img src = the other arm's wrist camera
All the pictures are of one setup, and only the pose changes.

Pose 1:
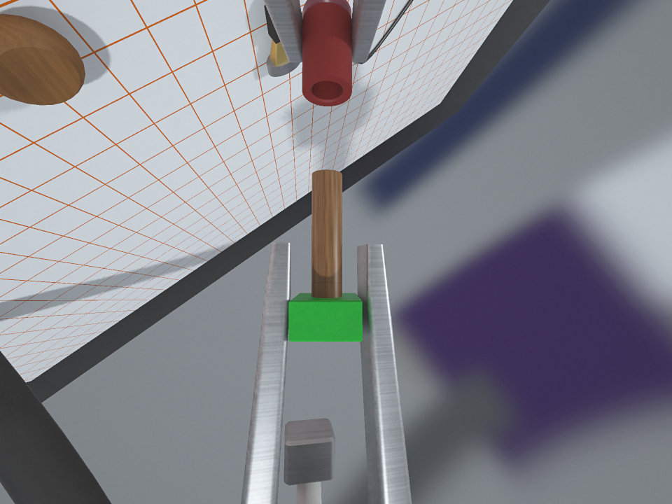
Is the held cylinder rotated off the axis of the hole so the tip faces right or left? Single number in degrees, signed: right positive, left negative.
0
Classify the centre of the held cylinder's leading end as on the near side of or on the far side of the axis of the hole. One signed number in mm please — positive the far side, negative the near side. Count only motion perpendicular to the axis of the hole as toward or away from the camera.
0
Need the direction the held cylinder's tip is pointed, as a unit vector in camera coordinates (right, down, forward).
[0.00, -1.00, 0.04]

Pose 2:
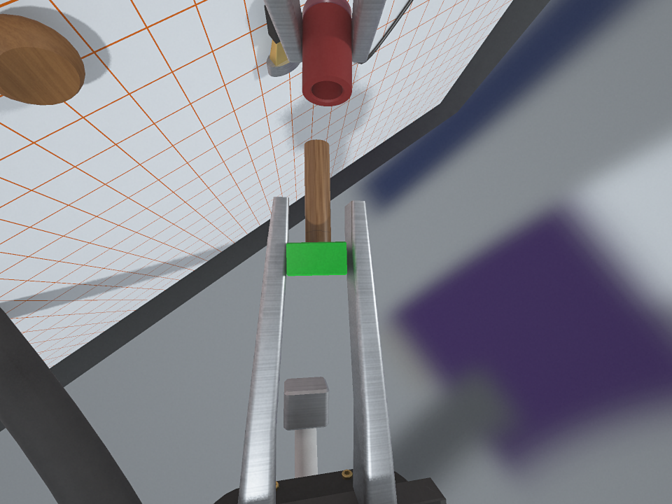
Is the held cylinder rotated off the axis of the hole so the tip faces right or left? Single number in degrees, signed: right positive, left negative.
-1
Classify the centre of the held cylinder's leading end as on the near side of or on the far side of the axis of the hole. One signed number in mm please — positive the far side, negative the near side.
19
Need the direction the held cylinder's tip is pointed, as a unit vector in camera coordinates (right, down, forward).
[-0.02, -1.00, 0.08]

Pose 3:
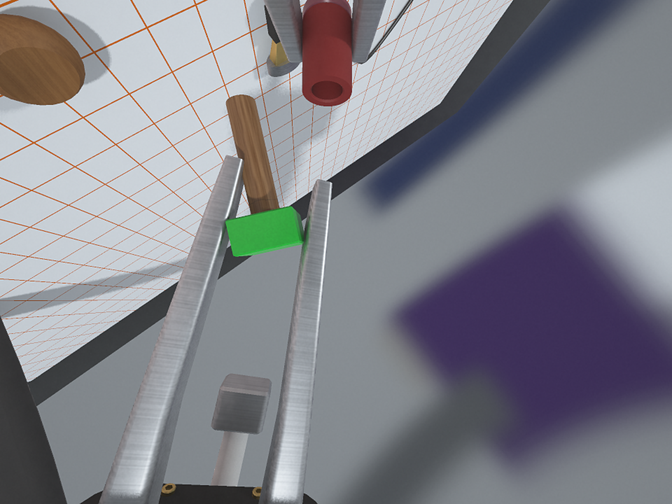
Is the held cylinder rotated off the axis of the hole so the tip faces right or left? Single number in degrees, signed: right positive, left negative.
-13
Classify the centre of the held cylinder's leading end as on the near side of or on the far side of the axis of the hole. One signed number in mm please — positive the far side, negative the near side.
9
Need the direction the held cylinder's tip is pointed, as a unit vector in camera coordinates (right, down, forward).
[-0.22, -0.98, -0.01]

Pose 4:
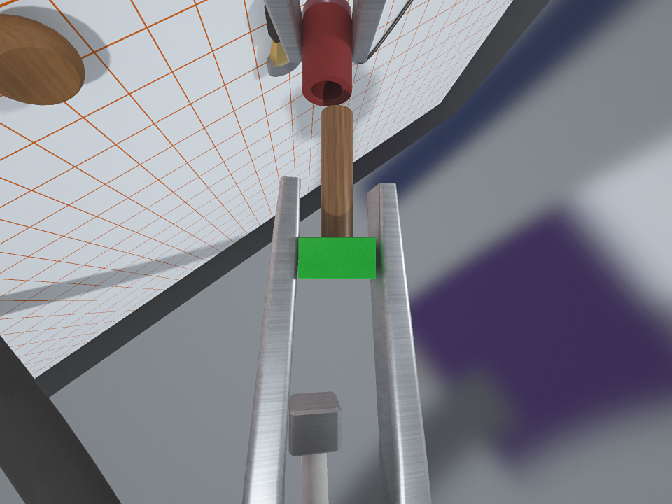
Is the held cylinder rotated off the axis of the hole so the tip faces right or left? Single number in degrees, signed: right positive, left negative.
0
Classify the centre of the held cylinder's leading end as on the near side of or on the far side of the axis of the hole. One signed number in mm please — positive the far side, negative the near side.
-5
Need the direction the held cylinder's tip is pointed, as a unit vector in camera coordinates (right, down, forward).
[0.00, -1.00, 0.04]

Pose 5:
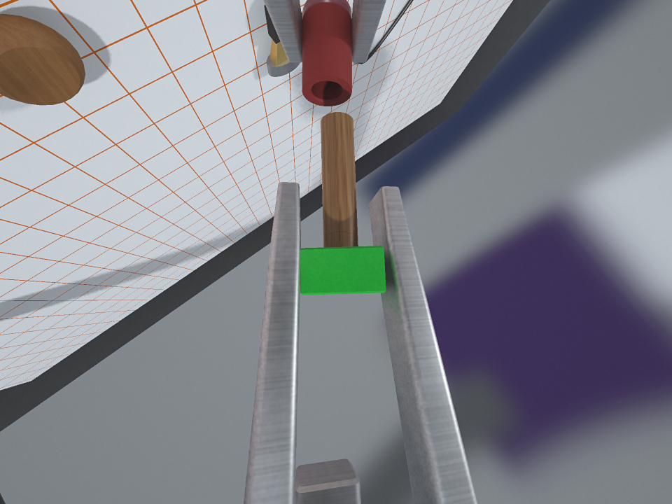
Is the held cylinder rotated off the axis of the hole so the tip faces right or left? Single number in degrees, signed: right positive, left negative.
-2
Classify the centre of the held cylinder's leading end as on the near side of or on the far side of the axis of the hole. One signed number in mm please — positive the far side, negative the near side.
-8
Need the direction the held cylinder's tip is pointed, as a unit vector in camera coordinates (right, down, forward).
[-0.03, -0.99, 0.12]

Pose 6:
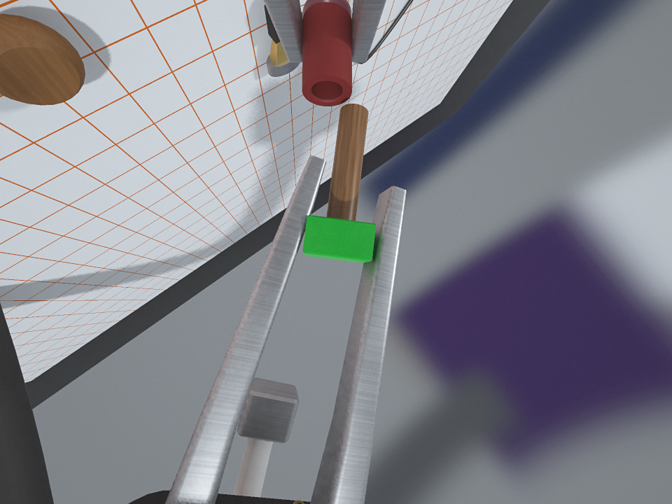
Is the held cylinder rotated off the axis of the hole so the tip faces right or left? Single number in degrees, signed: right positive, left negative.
7
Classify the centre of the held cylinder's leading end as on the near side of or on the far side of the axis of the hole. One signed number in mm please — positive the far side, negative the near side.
5
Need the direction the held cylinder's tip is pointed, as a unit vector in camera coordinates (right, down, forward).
[0.12, -0.99, 0.07]

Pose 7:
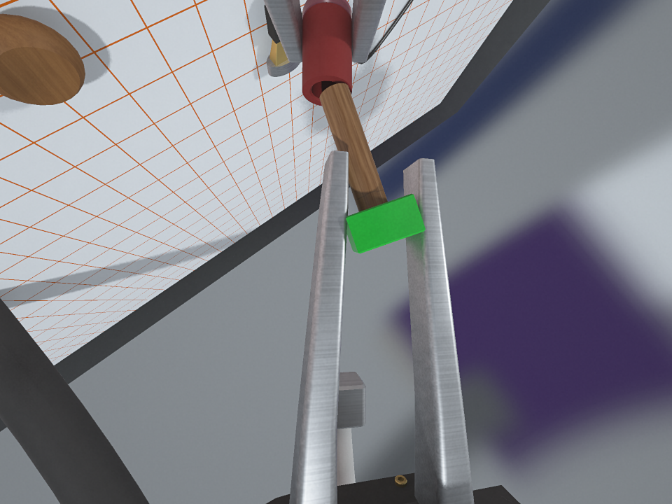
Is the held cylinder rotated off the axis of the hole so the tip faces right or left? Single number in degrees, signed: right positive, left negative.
-19
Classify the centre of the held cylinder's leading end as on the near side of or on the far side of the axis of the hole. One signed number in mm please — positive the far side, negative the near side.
-2
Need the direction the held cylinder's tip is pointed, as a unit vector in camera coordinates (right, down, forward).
[-0.33, -0.94, -0.03]
